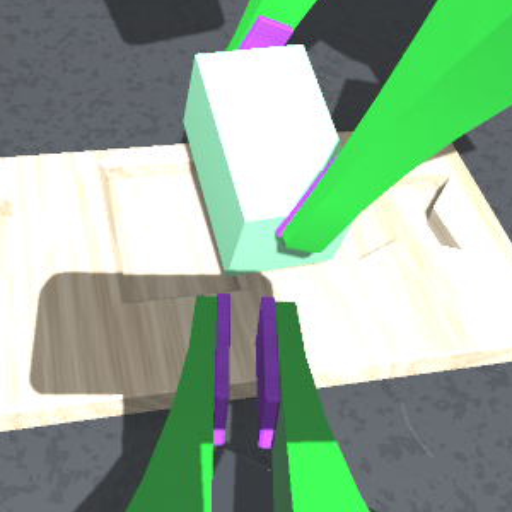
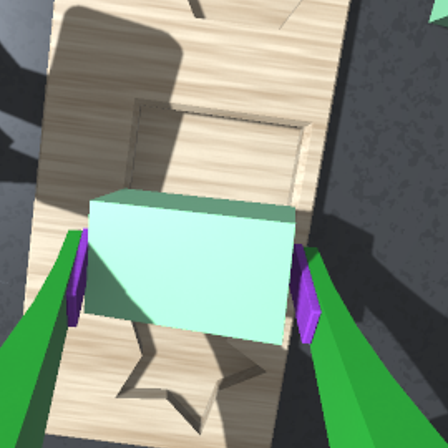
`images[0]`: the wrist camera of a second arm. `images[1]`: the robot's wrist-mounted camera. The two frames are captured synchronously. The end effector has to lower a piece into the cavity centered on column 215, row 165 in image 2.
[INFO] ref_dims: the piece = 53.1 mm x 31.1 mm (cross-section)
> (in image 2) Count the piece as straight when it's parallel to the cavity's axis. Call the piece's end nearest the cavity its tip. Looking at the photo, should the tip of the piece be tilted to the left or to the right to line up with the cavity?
To the left.
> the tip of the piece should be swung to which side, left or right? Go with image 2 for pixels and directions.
left
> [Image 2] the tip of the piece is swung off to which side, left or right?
right
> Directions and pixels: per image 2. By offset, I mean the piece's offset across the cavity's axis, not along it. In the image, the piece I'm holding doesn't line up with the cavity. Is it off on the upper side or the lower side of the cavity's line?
lower
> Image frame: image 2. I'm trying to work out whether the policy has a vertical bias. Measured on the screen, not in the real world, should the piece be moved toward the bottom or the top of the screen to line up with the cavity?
Top
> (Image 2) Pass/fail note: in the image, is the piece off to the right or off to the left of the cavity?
Off to the left
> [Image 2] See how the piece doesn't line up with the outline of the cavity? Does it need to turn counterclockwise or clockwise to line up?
clockwise
